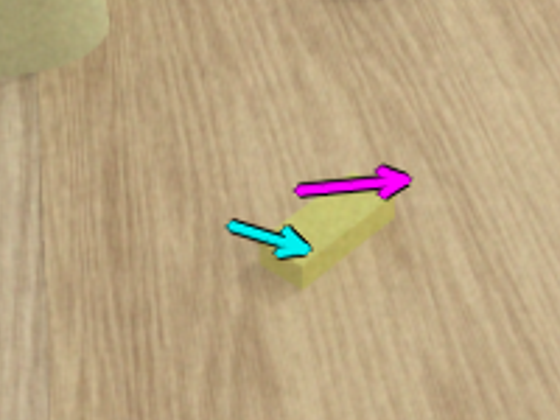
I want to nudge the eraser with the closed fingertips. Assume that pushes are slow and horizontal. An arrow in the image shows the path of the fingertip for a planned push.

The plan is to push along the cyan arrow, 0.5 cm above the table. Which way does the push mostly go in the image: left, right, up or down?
right

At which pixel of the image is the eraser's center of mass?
[328, 228]

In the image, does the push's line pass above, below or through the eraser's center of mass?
Below it

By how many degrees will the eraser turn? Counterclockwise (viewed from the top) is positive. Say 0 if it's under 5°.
26
